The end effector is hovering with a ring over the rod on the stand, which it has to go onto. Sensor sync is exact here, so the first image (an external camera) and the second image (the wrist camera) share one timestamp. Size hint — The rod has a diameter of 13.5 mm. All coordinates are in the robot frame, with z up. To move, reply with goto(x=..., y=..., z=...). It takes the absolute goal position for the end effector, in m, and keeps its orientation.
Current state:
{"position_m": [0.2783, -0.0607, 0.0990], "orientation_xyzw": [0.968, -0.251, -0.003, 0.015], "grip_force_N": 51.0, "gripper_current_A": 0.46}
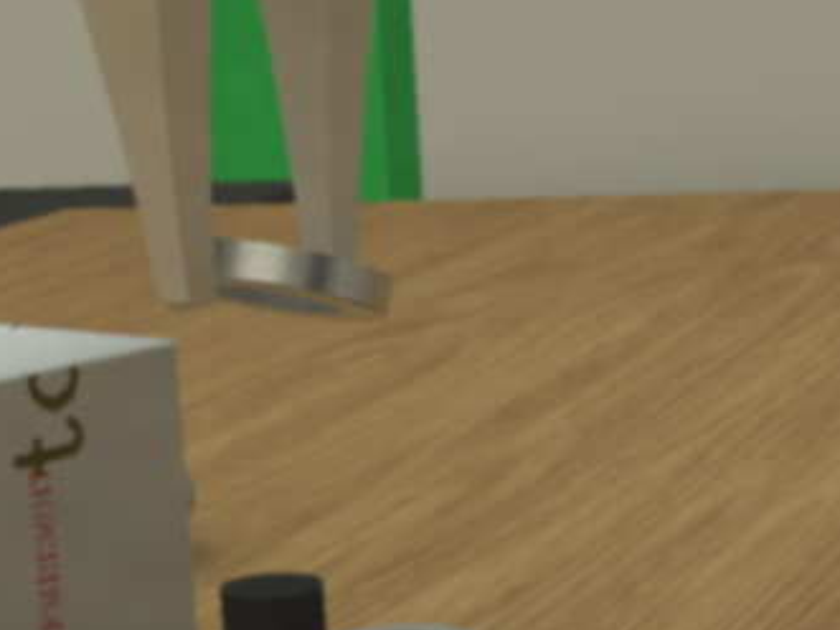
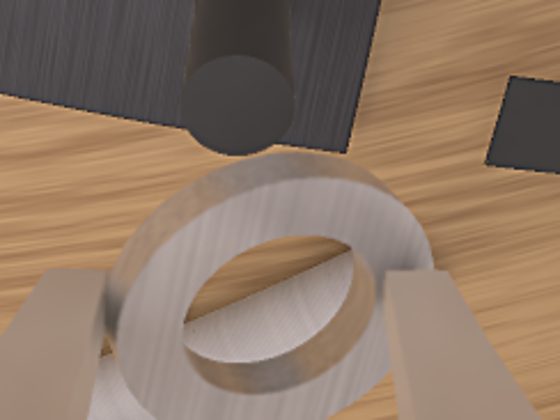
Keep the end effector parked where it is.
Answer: goto(x=0.2783, y=-0.0607, z=0.0990)
